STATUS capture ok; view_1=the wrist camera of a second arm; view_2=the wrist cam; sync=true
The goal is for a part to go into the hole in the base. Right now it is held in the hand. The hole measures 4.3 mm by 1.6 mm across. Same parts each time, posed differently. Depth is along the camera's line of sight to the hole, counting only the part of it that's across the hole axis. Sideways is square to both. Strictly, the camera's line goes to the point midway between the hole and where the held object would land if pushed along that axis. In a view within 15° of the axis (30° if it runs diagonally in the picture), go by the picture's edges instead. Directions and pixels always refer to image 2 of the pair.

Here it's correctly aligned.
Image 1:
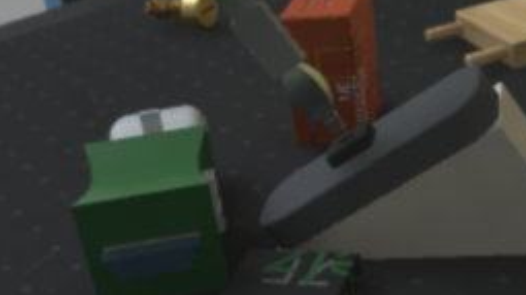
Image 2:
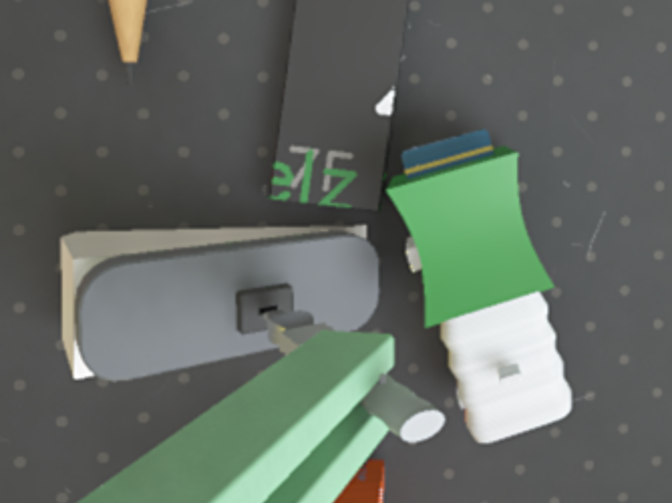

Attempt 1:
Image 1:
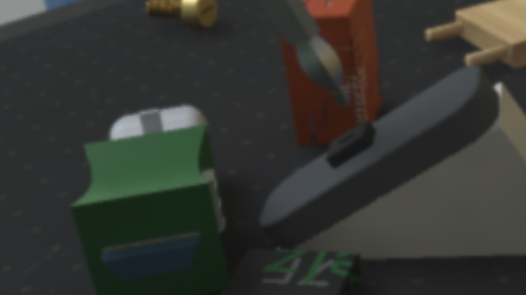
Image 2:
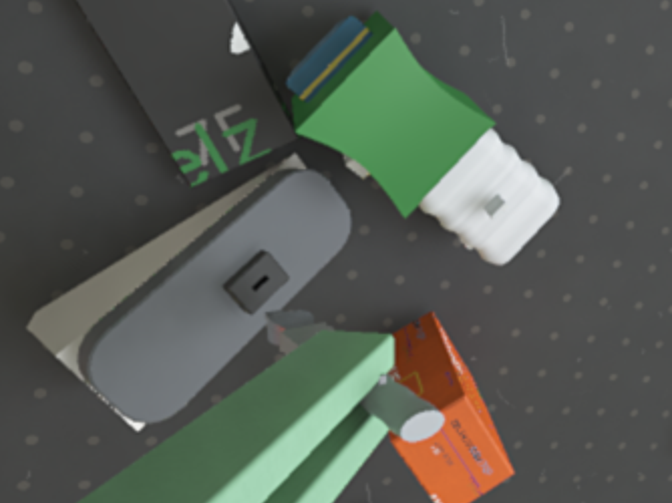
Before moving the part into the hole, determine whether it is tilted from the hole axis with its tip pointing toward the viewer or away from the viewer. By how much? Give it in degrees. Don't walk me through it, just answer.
away, 5 degrees

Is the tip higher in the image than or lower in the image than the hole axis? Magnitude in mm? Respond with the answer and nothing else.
lower, 5 mm

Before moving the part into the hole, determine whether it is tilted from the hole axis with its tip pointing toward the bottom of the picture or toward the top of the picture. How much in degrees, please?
up, 6 degrees

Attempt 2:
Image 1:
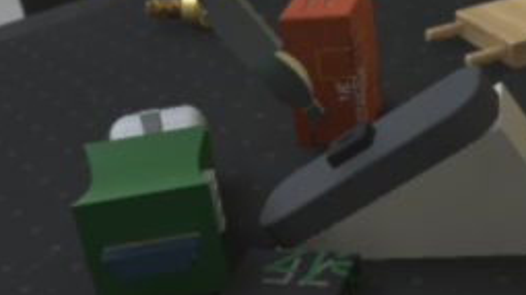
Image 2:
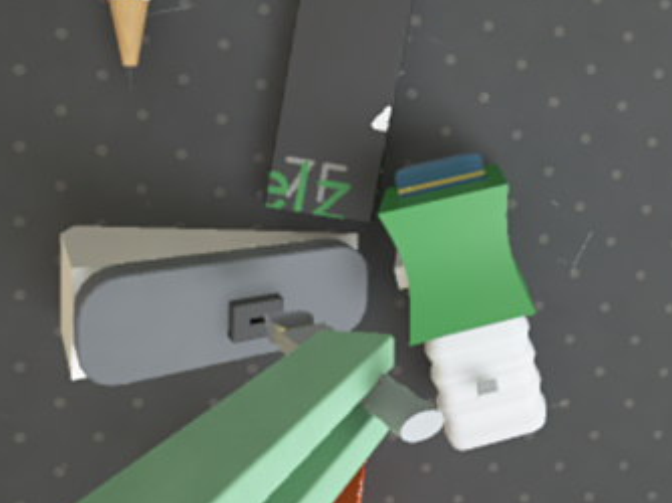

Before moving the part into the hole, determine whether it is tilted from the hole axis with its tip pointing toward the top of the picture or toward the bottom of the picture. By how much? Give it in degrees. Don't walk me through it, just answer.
down, 6 degrees

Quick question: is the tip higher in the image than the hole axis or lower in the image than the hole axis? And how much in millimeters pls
higher, 5 mm

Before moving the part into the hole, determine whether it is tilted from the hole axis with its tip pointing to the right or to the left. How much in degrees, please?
left, 1 degree

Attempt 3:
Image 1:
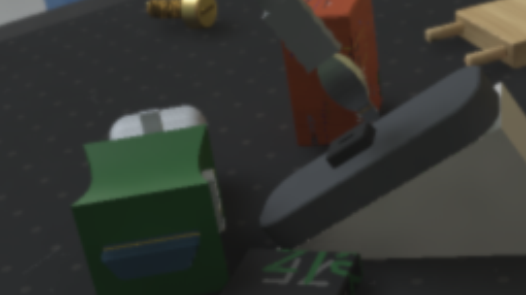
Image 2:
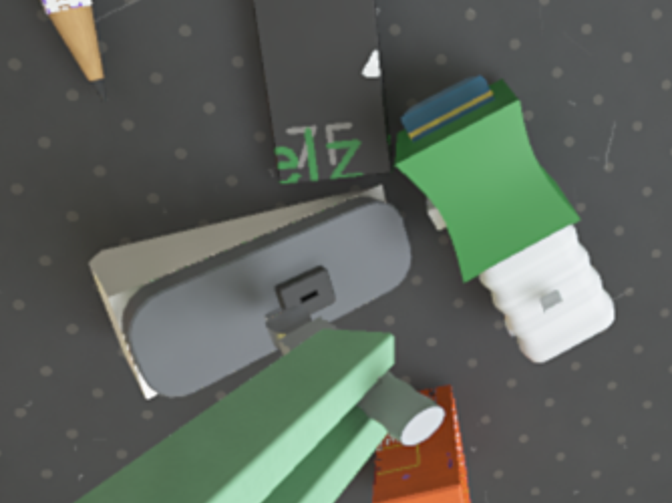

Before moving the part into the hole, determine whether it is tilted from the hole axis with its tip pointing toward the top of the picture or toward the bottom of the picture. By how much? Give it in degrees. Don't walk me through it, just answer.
down, 4 degrees

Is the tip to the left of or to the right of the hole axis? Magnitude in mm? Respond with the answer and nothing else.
left, 9 mm

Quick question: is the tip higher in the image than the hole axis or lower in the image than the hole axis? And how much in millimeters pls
lower, 2 mm

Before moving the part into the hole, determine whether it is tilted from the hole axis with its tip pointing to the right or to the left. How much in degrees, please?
right, 1 degree
